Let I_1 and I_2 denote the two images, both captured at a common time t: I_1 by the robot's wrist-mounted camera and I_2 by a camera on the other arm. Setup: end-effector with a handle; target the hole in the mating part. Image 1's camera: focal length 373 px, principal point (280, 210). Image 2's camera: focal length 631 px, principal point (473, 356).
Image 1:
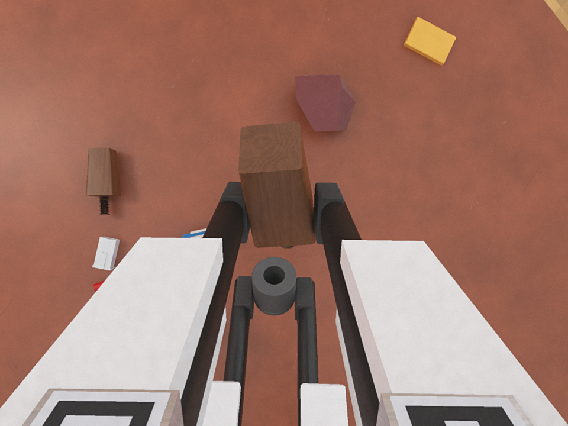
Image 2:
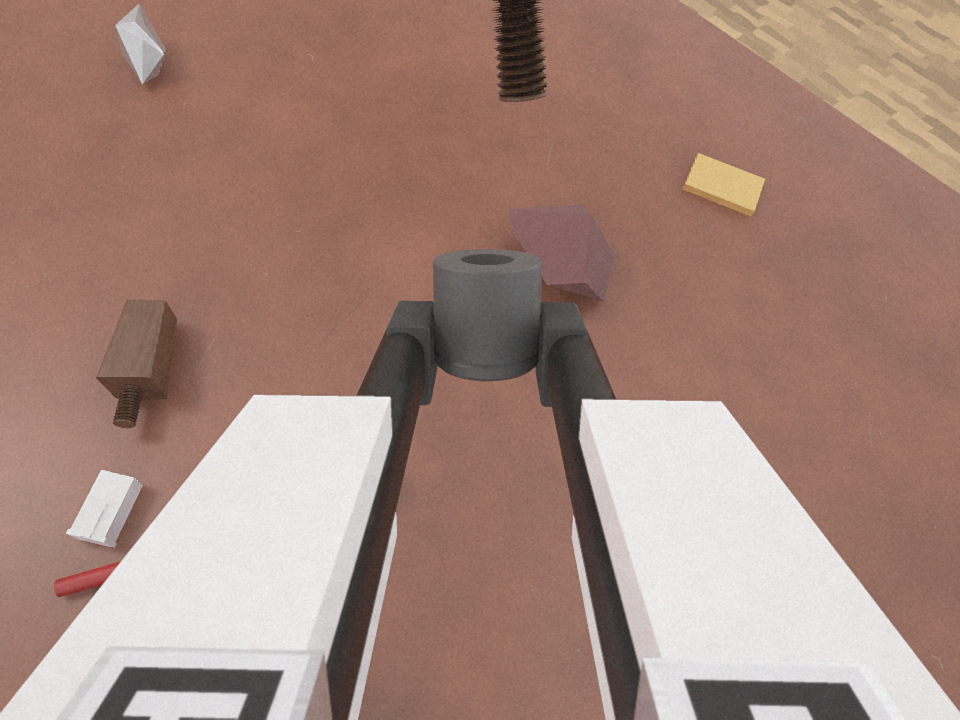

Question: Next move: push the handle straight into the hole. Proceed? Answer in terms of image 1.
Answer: No. Tilt the handle's tail end 6 degrees right and 10 degrees away from the camera, pivoting on its tip. Shift the handle 6.6 mm left and 0.8 mm away from the camera. Then slide it straight in.

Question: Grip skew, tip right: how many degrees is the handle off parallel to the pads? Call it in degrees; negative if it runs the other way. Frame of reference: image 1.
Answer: 6
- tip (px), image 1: (287, 239)
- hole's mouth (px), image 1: (274, 275)
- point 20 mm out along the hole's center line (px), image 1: (273, 253)
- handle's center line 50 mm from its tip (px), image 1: (275, 173)
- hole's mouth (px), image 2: (487, 259)
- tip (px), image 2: (523, 97)
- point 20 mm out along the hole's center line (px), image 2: (488, 162)
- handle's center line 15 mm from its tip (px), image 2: (517, 10)
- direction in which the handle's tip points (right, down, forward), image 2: [0.11, 0.86, 0.50]
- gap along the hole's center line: 32.3 mm
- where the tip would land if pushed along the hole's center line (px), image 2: (518, 260)
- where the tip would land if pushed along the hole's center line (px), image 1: (286, 276)

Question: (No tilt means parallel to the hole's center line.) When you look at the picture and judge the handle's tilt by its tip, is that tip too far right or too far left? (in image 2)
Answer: The tip is too far right.

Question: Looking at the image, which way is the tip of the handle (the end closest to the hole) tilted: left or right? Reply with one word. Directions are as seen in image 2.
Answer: right
